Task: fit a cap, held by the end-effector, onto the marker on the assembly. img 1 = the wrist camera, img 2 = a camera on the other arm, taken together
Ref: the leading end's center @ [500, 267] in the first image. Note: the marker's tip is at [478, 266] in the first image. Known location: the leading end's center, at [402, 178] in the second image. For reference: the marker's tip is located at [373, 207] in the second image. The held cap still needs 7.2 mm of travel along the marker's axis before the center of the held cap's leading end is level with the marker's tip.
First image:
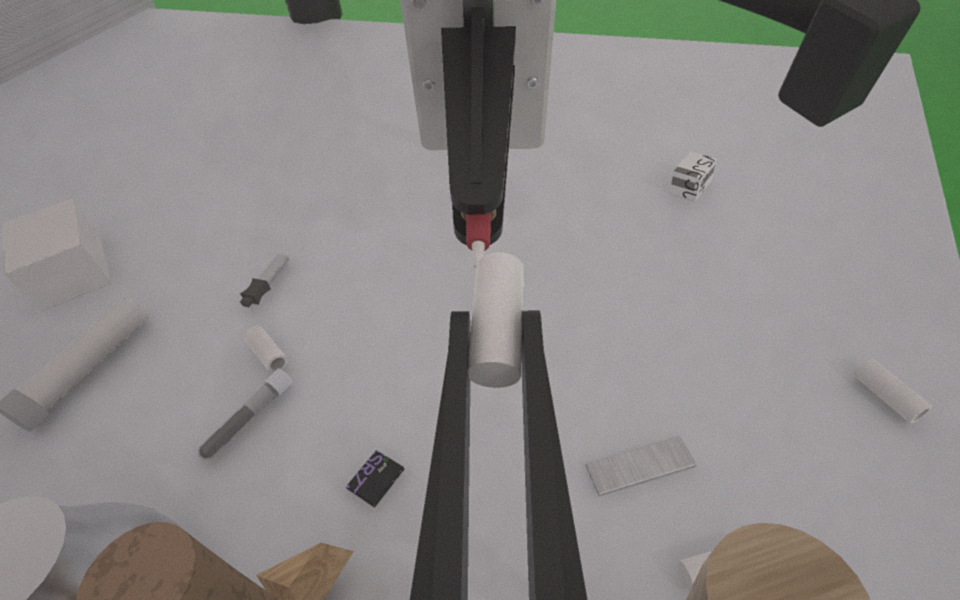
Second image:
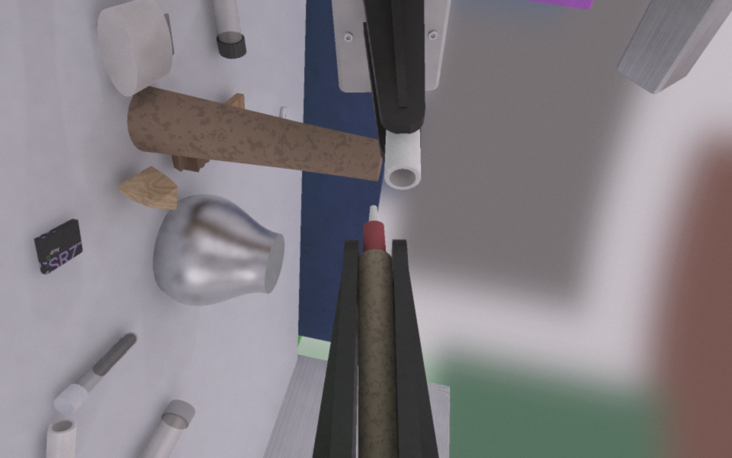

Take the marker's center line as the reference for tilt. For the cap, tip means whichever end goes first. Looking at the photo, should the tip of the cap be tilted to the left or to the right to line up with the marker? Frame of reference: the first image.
To the left.
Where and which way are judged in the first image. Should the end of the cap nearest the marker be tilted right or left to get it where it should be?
left
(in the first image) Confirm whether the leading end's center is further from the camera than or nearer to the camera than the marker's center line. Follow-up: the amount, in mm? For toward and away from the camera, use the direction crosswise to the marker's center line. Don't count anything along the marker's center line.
nearer, 9.8 mm
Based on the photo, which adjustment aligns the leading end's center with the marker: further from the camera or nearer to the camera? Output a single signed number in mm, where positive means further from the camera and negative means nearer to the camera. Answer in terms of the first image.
9.8
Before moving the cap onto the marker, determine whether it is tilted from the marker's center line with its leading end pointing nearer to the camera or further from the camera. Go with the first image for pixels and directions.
further
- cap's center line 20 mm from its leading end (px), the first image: [496, 332]
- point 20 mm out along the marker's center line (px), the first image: [477, 329]
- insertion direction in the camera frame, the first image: [0.01, -0.85, 0.53]
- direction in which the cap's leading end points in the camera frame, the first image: [0.07, -0.81, 0.58]
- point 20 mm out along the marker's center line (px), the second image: [372, 161]
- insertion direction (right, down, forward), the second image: [0.01, 0.84, -0.54]
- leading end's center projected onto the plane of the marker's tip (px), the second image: [403, 195]
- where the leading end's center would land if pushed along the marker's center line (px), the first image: [499, 244]
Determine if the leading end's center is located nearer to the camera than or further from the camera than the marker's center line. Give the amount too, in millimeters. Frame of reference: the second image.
nearer, 5.5 mm
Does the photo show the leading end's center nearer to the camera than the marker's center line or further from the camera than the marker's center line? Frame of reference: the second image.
nearer
